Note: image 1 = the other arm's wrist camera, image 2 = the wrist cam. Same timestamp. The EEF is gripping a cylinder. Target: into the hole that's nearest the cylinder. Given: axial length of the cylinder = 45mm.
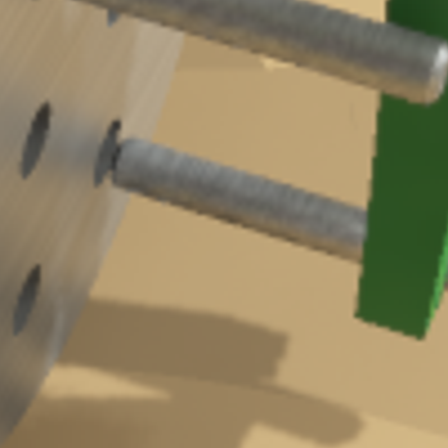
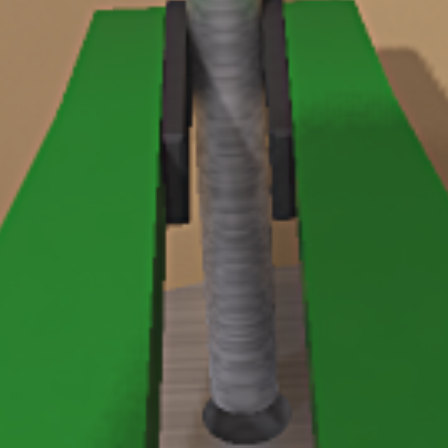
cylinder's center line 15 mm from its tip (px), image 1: (259, 204)
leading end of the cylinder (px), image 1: (116, 159)
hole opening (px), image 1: (107, 152)

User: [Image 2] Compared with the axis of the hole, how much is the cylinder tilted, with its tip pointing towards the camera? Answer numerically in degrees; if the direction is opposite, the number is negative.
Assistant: 0

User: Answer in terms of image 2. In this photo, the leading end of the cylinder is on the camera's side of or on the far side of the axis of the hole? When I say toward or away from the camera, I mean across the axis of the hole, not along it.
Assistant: far side
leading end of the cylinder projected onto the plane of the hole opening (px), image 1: (107, 156)
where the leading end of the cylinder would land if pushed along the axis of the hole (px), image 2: (245, 407)
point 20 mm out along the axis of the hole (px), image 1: (298, 211)
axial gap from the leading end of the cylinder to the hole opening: 1 mm
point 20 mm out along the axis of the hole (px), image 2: (236, 205)
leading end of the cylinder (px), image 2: (244, 397)
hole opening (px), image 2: (247, 413)
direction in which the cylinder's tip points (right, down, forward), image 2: [0.04, 0.89, 0.45]
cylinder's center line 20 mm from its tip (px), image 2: (233, 188)
